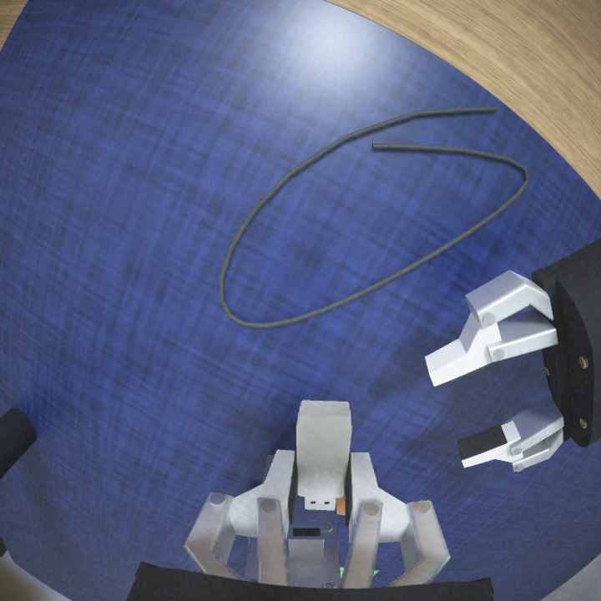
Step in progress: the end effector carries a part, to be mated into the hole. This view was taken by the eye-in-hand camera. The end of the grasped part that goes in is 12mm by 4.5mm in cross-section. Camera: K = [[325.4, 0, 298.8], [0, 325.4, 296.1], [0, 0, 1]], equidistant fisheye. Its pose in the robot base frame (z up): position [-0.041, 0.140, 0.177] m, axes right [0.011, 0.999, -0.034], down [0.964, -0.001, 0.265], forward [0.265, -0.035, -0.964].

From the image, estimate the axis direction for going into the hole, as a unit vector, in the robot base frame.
[1.00, 0.00, 0.00]
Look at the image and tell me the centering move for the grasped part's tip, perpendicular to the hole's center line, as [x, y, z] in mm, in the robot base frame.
[0.0, -5.3, -0.1]
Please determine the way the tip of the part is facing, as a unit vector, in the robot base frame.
[1.00, 0.00, -0.08]
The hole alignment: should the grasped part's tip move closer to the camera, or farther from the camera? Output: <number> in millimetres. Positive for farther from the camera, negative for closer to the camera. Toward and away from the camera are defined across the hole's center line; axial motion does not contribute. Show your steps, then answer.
Tip at [319, 505], hole at [306, 532]
Gap along the axis ≈ 20.8 mm
Pushed straight in, it lands at [318, 532]
Its miss has a component of 0.1 px closer to the camera
Scale that way ≈ 1.74 px/mm
Offset = 0.1 / 1.74 = 0.1 mm
=> +0.1
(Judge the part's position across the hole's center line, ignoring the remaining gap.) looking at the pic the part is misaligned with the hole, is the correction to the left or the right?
to the left
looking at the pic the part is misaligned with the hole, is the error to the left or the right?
to the right
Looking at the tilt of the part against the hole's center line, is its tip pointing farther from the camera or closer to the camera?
Farther
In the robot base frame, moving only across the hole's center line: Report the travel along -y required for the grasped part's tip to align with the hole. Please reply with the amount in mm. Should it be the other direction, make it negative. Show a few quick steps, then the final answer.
Move right ≈ -5.3 mm, along [0.00, 1.00, 0.02]
Move farther from the camera ≈ 0.0 mm, along [0.00, 0.02, -1.00]
y: -5.3 × 1.0 + 0.0 × 0.02 = -5.3 mm
=> +5.3
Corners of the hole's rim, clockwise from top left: [292, 527], [320, 528], [320, 536], [292, 536]
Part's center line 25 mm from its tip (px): [322, 468]
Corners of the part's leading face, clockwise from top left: [305, 500], [334, 501], [334, 510], [304, 509]
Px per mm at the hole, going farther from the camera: 1.7
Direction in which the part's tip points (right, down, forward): [0.01, 0.94, 0.34]
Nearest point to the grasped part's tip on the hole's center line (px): [306, 505]
